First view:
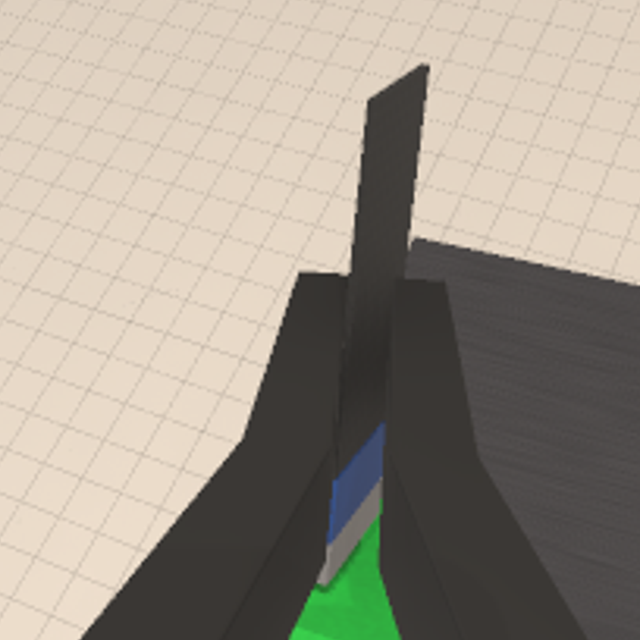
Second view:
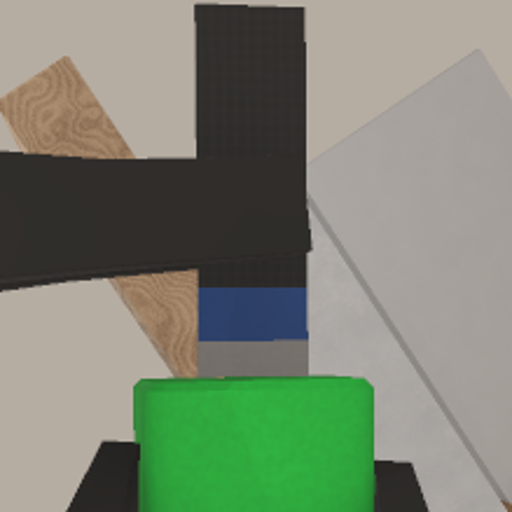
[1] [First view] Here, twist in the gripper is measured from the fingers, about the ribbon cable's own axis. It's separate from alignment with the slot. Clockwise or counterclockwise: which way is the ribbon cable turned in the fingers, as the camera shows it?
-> clockwise
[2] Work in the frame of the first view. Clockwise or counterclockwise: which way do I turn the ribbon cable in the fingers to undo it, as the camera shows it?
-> counterclockwise
